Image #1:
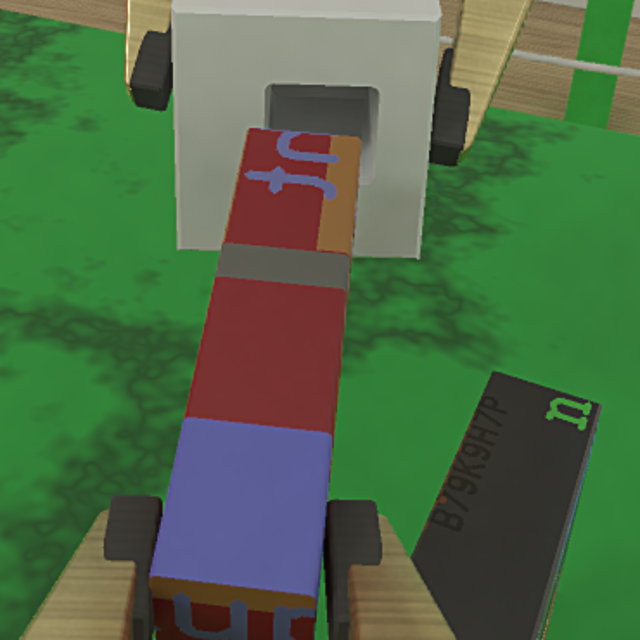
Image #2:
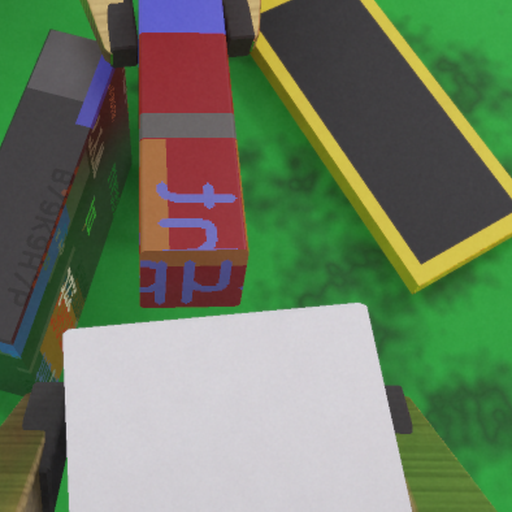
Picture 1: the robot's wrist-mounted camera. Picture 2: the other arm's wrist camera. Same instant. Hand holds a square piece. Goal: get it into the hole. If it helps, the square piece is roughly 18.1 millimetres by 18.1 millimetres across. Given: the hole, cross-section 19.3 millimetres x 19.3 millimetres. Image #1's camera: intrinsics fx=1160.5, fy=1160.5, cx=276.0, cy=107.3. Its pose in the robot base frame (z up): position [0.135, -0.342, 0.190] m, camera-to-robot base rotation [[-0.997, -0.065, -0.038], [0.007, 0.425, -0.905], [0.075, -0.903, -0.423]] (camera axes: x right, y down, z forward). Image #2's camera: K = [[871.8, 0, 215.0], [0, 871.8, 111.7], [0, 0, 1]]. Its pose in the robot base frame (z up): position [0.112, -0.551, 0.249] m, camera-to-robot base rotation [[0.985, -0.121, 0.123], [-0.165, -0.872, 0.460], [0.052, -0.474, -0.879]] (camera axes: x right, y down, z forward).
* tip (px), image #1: [302, 174]
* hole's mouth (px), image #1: [320, 135]
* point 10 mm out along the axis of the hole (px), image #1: [320, 165]
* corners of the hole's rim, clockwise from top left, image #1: [264, 83], [380, 87], [373, 185], [263, 181]
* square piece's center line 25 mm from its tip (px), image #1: [284, 292]
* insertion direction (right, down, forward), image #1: [0.04, -0.46, 0.88]
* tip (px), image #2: [192, 279]
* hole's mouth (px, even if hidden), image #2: [185, 359]
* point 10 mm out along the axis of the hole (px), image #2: [178, 301]
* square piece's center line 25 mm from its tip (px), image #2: [186, 168]
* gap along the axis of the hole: 13.5 mm
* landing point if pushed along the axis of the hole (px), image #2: [201, 358]
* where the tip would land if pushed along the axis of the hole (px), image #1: [304, 133]
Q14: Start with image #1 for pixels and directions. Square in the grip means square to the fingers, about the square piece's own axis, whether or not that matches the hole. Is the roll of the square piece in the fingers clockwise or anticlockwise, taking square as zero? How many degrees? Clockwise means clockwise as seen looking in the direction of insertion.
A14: 1° anticlockwise
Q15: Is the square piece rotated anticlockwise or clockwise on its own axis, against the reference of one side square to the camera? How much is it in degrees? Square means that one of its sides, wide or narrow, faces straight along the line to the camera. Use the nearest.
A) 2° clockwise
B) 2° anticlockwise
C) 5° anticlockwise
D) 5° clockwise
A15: C
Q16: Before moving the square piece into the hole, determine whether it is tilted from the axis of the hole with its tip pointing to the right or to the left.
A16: right
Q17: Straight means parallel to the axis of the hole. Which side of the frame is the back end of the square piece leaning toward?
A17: Left
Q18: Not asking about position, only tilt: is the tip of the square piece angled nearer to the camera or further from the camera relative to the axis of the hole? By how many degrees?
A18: 12° nearer
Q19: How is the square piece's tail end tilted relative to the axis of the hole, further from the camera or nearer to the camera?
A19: further
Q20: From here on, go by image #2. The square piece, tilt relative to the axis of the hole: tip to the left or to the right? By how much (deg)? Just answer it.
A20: 3° left
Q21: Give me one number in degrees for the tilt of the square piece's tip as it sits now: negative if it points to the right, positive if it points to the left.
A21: +3°
